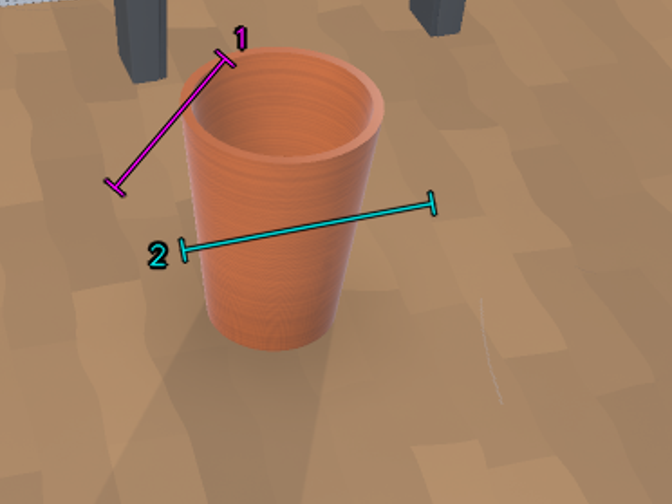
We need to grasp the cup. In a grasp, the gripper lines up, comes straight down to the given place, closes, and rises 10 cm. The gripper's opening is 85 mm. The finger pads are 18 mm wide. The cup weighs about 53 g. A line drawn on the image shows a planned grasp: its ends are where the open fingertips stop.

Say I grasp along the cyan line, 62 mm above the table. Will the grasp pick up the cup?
No
